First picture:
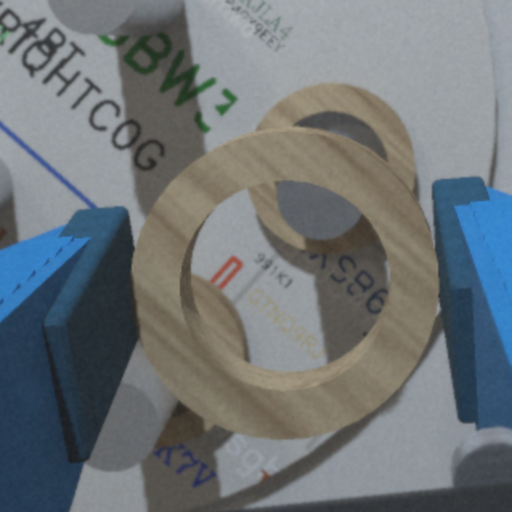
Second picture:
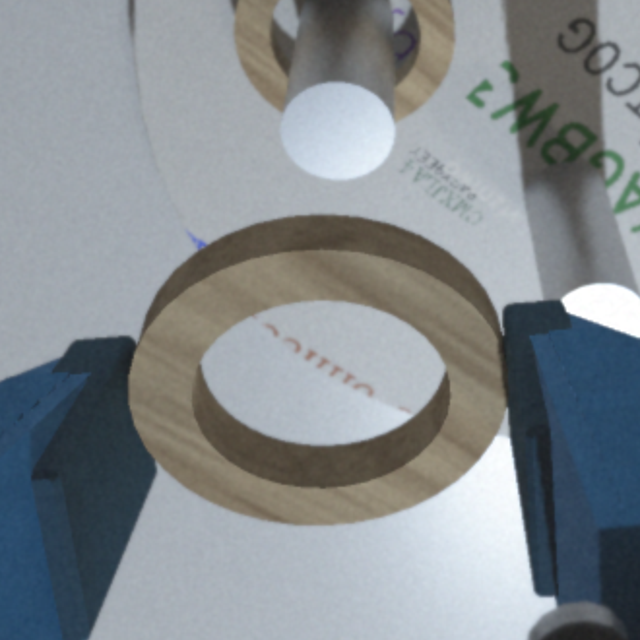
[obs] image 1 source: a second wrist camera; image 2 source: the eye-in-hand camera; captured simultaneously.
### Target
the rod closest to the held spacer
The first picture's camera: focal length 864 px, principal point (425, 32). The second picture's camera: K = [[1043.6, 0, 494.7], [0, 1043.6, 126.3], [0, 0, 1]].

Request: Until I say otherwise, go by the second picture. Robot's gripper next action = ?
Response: It's lined up and straight, so guide it straight on.
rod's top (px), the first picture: (321, 195)
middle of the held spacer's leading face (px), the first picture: (291, 272)
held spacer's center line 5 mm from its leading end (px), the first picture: (286, 284)
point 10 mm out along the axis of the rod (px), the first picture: (317, 206)
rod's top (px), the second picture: (337, 132)
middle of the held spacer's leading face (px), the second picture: (325, 358)
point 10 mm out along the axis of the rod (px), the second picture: (334, 173)
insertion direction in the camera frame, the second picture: [-0.09, -0.51, 0.86]
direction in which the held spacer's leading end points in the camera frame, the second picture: [-0.10, -0.51, 0.86]
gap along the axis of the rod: 44.0 mm
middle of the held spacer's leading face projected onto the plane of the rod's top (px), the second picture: (343, 125)
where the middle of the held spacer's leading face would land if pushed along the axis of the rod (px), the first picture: (317, 200)
